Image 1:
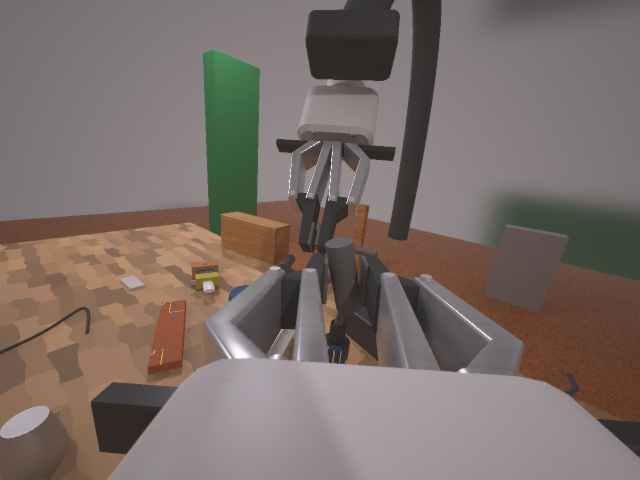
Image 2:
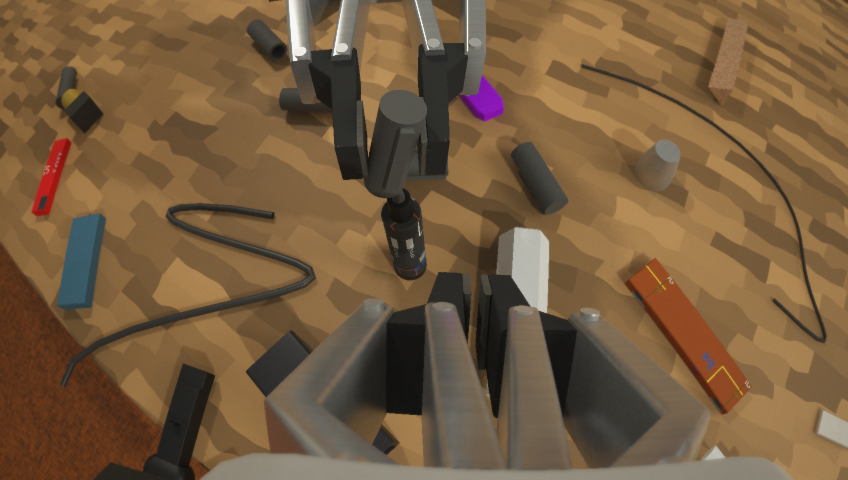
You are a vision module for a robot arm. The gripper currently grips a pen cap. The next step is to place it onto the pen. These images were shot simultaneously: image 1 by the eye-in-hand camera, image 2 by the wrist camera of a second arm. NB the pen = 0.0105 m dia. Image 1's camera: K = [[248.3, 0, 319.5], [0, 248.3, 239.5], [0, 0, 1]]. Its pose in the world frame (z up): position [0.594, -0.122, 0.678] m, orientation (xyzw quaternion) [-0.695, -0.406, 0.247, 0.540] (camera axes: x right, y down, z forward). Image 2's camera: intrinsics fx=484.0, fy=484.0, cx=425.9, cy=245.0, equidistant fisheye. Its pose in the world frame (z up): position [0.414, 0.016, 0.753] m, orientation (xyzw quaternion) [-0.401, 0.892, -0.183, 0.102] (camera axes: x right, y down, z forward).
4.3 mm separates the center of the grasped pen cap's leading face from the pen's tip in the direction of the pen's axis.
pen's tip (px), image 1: [340, 311]
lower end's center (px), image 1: [348, 306]
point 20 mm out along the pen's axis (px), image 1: [344, 281]
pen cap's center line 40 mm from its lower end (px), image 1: [339, 244]
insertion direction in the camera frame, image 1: [-0.10, 0.95, 0.30]
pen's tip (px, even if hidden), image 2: [396, 187]
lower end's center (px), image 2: [383, 182]
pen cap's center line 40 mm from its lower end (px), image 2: [402, 108]
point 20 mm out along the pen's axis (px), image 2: [391, 157]
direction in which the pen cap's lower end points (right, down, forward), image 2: [-0.22, 0.47, 0.86]
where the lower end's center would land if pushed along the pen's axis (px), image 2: [384, 188]
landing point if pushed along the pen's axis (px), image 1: [347, 312]
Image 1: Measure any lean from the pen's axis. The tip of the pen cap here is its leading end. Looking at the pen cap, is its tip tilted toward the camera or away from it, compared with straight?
away
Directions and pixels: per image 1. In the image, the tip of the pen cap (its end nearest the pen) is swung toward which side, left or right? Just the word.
right
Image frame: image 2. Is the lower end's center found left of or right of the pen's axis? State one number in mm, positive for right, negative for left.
-4
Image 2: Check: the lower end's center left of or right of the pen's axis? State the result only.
left
